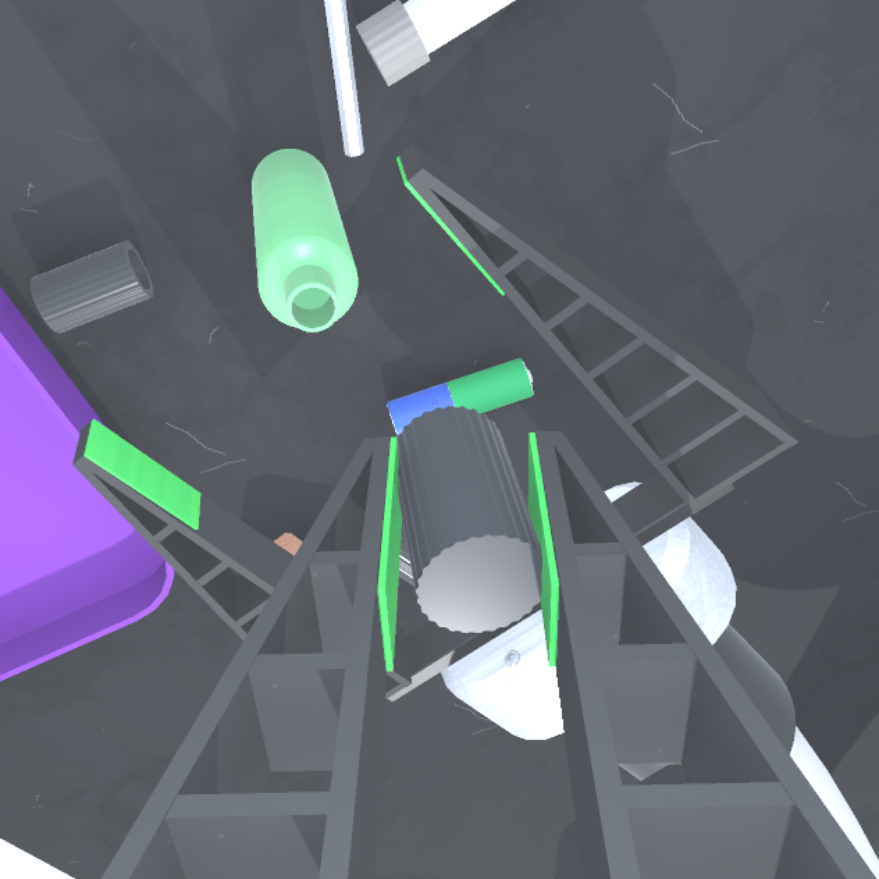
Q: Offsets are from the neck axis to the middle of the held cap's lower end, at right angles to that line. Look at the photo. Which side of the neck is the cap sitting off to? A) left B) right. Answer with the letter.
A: B

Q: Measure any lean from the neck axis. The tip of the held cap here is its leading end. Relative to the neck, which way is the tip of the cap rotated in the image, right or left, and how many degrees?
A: Right, 3 degrees

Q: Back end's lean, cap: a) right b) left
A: b

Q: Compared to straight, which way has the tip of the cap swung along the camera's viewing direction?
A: Toward the camera

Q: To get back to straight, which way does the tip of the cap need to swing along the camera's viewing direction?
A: Away from the camera

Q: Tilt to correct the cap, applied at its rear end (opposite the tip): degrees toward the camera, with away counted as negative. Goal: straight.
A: 3°

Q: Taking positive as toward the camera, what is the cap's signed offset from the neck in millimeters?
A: +3 mm
